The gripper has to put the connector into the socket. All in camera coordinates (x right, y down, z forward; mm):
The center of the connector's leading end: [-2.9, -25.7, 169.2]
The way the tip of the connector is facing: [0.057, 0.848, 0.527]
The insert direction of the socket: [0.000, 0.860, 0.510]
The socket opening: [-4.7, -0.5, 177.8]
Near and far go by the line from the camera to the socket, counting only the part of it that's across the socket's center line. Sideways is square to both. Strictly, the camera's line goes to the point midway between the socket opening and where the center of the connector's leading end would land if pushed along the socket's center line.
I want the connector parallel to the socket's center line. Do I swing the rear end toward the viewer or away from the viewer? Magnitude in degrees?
away, 1°
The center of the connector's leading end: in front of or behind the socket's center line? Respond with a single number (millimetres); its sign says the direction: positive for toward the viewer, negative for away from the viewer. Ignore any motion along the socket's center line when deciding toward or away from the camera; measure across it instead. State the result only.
-5.4
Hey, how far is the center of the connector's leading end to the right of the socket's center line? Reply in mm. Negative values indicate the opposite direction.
2.0
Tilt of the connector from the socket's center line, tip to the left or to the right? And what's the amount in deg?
right, 3°
